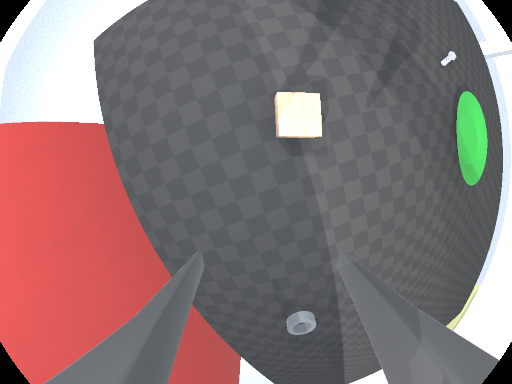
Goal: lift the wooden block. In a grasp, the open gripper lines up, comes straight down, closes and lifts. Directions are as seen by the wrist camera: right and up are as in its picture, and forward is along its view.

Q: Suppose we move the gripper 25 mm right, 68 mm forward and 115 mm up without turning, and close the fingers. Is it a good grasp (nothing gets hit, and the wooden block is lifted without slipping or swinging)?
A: Yes.

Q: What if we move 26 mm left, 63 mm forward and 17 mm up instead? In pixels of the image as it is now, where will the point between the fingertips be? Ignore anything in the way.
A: (238, 218)

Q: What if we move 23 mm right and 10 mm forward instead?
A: (307, 255)

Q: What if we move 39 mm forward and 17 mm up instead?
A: (268, 222)

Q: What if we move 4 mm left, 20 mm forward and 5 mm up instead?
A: (264, 245)

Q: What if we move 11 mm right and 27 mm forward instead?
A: (284, 248)

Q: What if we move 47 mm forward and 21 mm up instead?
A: (267, 216)

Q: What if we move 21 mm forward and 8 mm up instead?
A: (270, 239)

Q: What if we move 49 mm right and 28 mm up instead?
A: (352, 212)
